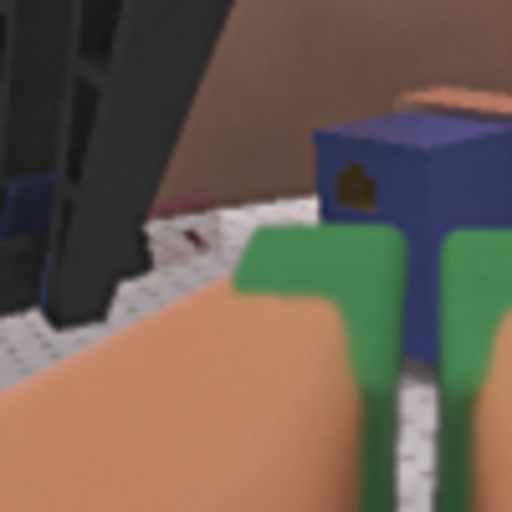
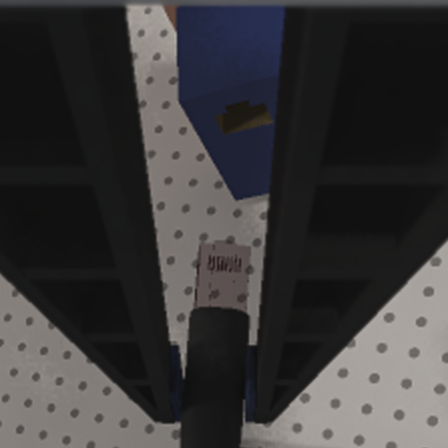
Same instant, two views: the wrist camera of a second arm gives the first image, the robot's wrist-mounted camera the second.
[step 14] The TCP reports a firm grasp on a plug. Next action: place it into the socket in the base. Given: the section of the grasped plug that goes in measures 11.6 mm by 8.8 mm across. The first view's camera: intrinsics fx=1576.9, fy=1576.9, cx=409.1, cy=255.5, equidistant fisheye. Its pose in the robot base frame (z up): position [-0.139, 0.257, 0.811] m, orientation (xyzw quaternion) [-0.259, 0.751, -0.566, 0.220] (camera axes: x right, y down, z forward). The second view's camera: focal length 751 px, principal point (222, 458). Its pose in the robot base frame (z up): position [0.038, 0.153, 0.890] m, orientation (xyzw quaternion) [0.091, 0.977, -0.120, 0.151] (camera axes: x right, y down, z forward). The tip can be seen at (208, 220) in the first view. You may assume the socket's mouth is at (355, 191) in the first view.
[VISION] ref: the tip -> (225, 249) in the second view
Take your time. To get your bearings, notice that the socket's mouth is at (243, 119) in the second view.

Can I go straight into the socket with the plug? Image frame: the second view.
No. Swing the plug's rear end 6.8° right and 7.2° toward the camera, pivoting on its tip. Turn it 18.5° counterclockwise, as seen from its rear end. Move the plug 5.7 mm right and 2.1 mm toward the camera. Then guide it straight in.
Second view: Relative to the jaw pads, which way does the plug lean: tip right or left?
right
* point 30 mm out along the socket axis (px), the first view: (235, 220)
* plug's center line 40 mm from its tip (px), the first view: (12, 278)
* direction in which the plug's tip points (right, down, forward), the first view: [0.81, -0.26, 0.53]
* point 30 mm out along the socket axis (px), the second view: (249, 236)
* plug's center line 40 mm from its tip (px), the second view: (211, 424)
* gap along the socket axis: 31.7 mm
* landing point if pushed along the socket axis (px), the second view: (219, 126)
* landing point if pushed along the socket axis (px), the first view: (335, 189)
